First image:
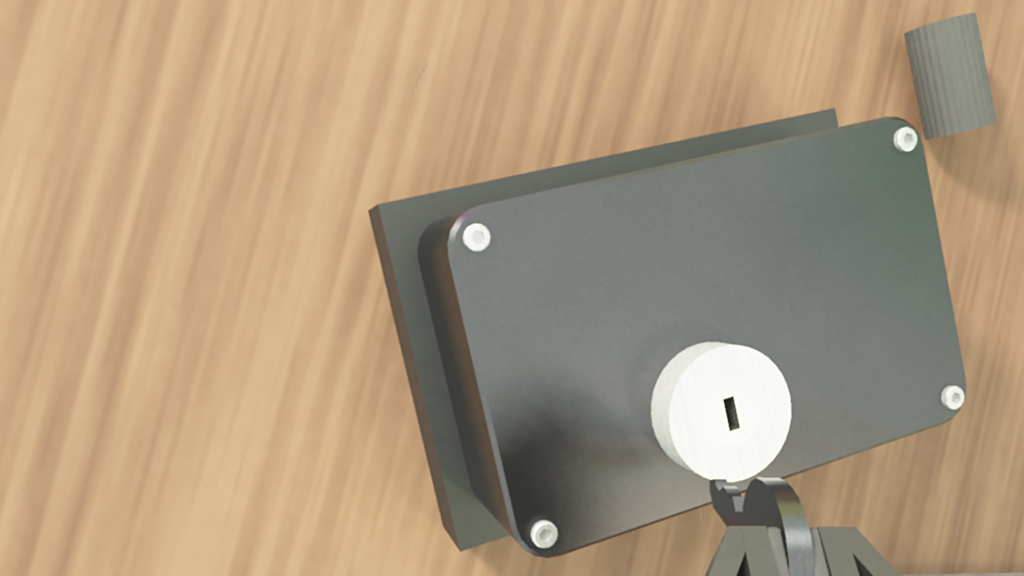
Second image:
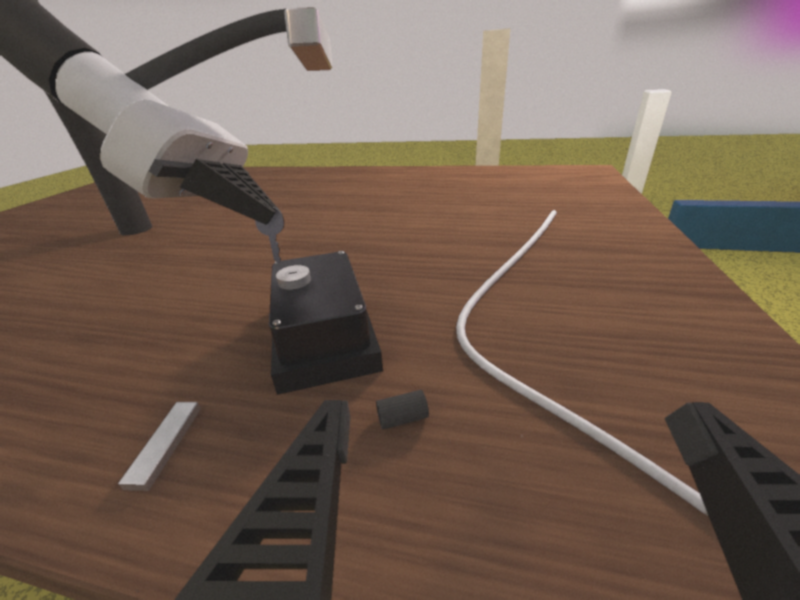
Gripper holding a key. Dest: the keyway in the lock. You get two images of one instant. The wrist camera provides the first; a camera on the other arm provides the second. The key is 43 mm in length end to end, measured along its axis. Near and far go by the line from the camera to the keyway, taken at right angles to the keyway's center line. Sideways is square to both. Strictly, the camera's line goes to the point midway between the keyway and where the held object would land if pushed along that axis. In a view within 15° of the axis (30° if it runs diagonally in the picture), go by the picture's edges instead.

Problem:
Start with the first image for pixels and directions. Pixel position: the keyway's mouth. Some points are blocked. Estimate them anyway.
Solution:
(731, 413)

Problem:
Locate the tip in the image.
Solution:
(715, 484)

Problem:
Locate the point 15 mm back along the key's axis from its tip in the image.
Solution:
(739, 515)

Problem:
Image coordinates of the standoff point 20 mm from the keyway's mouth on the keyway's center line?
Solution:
(796, 433)

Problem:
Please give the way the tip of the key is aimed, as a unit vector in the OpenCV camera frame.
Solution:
[-0.01, -0.08, 1.00]

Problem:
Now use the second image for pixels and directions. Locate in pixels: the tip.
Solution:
(278, 262)

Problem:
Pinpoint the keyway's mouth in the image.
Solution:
(292, 272)

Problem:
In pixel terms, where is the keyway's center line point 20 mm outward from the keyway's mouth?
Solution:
(287, 249)

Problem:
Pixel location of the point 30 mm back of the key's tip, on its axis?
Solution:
(270, 224)

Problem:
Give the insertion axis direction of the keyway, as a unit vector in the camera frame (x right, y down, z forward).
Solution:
[0.06, 0.85, 0.53]

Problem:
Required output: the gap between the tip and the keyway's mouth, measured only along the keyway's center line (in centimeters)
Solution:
0.6 cm

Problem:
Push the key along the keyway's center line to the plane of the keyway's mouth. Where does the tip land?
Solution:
(280, 269)

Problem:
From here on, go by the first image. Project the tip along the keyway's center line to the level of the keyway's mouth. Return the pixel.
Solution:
(697, 476)

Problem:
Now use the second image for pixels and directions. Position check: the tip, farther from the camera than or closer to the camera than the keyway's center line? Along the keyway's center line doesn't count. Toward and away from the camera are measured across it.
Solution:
farther

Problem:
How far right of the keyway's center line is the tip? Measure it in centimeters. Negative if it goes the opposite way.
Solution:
-0.9

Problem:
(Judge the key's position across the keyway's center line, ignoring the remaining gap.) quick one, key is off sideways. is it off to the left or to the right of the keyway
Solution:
to the left

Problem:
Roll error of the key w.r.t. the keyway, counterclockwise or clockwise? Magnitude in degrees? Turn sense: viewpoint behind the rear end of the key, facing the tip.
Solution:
clockwise, 13.2°

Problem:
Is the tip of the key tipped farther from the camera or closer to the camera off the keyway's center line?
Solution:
closer
